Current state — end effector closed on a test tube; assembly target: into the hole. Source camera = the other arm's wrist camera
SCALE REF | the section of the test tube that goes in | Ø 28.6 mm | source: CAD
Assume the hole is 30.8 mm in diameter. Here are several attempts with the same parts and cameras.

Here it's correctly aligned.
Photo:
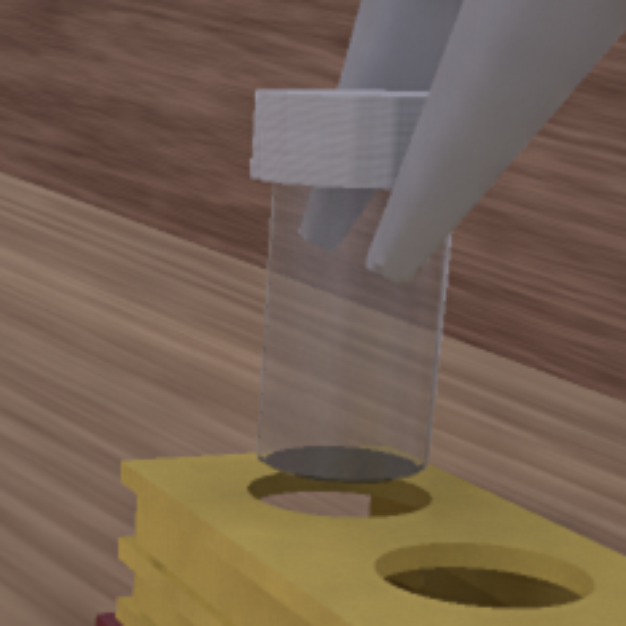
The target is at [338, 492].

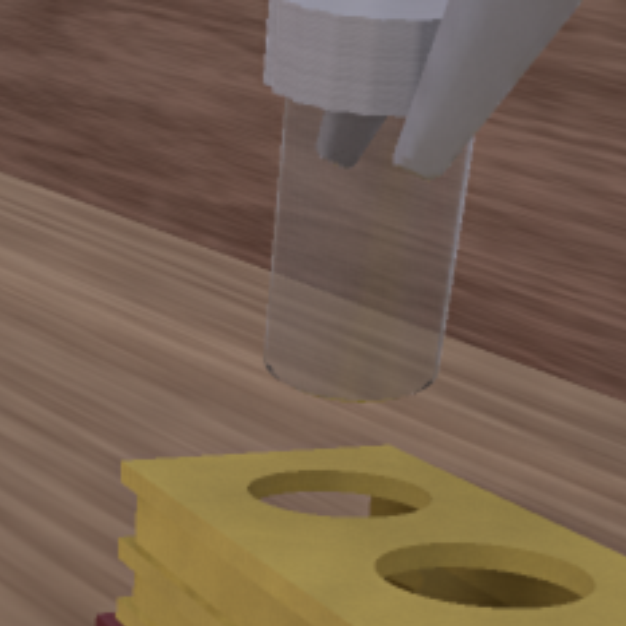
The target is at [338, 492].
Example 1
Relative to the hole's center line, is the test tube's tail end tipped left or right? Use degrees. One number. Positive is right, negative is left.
2

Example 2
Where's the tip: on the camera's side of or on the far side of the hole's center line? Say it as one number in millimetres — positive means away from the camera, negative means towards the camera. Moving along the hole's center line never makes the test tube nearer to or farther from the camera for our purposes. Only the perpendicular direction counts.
1.0
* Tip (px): [349, 368]

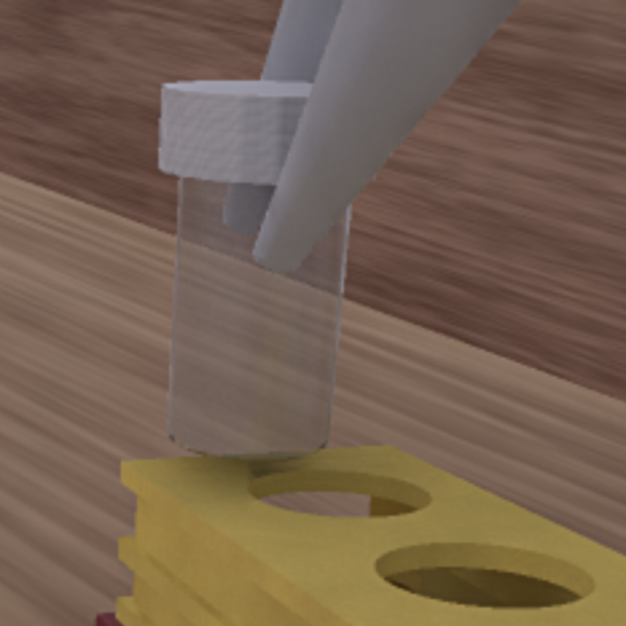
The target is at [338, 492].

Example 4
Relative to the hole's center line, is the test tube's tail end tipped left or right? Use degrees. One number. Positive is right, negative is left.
1

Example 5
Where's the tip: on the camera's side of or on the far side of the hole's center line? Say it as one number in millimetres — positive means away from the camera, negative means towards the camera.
12.7
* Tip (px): [247, 440]

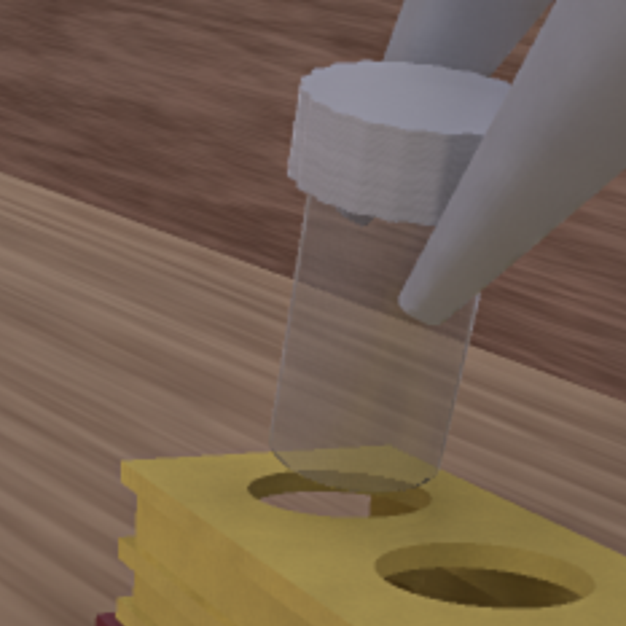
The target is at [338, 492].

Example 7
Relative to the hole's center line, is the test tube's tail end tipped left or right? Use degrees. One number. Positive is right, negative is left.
5

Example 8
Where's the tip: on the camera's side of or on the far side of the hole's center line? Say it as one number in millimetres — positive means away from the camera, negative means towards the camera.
-1.6
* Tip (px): [353, 454]

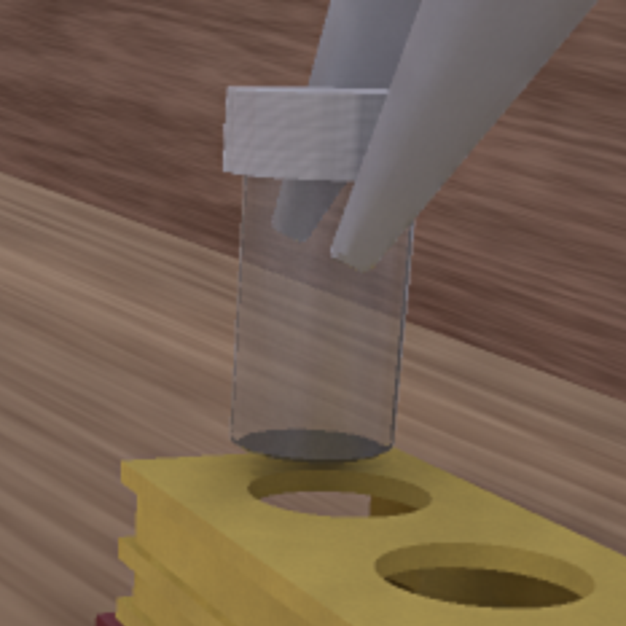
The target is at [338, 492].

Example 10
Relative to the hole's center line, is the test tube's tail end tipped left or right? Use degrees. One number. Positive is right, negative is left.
0

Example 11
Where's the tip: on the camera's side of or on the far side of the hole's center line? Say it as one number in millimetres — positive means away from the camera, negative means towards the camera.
12.3
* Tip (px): [310, 445]

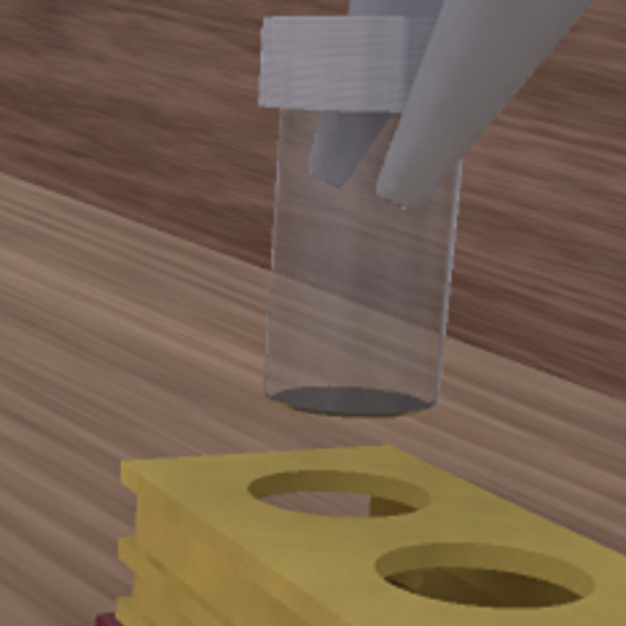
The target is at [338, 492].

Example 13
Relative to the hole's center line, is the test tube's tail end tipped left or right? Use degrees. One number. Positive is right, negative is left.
0

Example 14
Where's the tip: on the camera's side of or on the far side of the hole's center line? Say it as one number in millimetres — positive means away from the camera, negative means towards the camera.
-0.4
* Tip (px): [349, 401]
